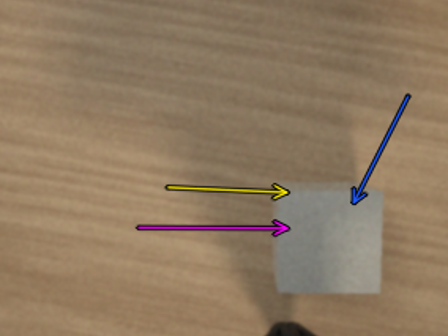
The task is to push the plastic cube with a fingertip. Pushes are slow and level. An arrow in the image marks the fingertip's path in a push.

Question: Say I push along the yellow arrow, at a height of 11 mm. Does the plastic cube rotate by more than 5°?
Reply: Yes.
